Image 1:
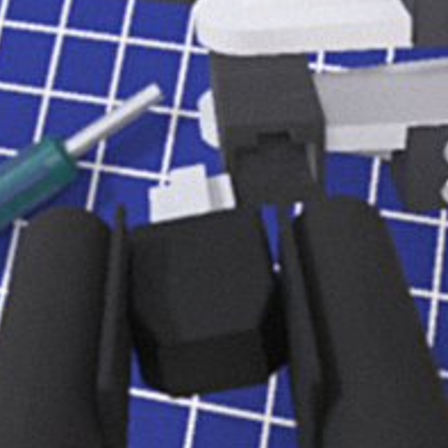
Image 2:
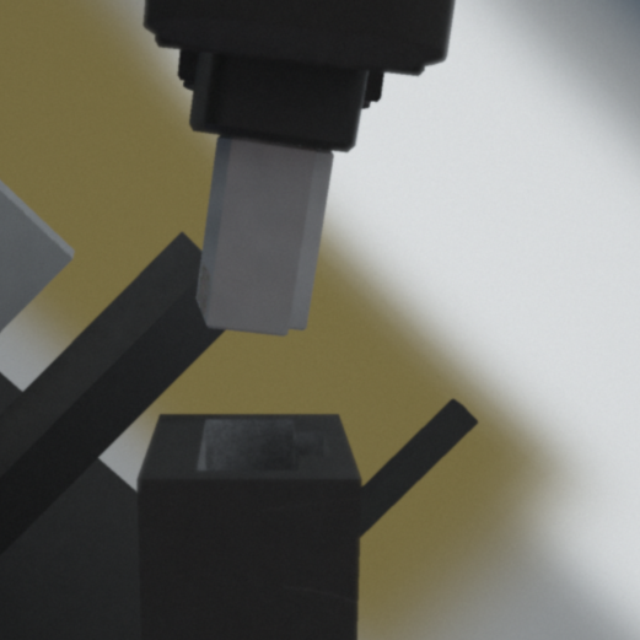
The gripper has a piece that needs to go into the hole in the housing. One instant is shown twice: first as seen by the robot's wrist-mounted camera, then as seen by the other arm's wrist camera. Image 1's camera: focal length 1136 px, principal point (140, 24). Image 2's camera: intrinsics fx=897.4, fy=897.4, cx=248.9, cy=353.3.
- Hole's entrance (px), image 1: (275, 164)
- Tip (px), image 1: (193, 201)
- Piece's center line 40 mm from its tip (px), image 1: (212, 358)
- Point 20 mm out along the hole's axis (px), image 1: (292, 244)
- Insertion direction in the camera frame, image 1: [-0.01, -0.43, 0.90]
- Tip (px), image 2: (238, 318)
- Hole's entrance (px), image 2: (249, 443)
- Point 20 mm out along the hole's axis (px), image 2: (249, 166)
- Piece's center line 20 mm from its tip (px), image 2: (272, 78)
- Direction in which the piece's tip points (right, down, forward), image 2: [-0.14, 0.96, 0.22]
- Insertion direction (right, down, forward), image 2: [0.00, 0.98, 0.21]
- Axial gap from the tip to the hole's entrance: 7.1 mm
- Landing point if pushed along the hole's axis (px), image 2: (238, 397)
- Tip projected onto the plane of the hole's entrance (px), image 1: (190, 174)
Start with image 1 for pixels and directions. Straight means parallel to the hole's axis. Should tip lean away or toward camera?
toward
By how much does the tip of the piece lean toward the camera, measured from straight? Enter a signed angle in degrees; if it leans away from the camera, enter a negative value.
-8°
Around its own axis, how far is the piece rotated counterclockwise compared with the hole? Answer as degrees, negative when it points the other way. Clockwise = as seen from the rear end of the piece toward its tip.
8
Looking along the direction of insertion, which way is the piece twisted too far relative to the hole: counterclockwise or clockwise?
counterclockwise
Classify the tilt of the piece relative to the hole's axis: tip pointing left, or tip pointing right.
Left
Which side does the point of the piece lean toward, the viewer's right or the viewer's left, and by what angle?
The viewer's left, 2°
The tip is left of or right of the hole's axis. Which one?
Left
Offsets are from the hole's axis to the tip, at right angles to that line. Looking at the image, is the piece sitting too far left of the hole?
Yes
